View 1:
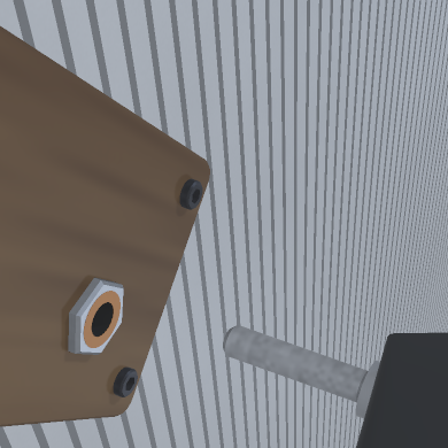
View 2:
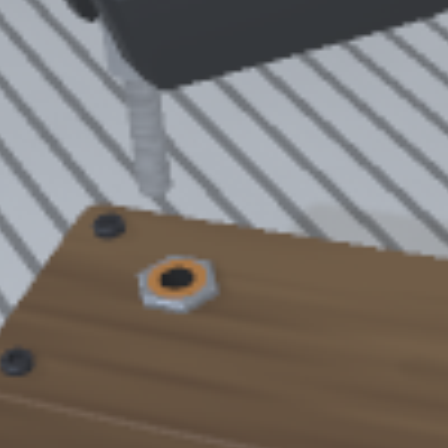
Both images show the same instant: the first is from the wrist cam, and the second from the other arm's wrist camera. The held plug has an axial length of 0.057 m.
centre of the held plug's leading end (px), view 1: (228, 338)
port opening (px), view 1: (102, 319)
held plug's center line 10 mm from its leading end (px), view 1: (304, 366)
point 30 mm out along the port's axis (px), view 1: (329, 400)
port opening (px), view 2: (177, 278)
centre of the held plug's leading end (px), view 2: (155, 190)
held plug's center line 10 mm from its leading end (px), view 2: (146, 121)
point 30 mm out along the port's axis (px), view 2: (149, 77)
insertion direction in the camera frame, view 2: [0.11, 0.86, 0.50]
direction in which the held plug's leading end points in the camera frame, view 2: [0.11, 0.86, 0.50]
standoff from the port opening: 16 mm
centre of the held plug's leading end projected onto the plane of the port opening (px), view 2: (170, 293)
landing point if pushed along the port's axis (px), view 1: (109, 296)

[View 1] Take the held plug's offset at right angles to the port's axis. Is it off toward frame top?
Yes

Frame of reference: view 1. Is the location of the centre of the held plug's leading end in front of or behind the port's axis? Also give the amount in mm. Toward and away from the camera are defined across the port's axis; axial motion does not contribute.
1 mm in front

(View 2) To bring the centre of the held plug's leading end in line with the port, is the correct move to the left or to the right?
right

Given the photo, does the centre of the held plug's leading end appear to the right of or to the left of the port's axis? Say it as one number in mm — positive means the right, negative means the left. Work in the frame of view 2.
-1
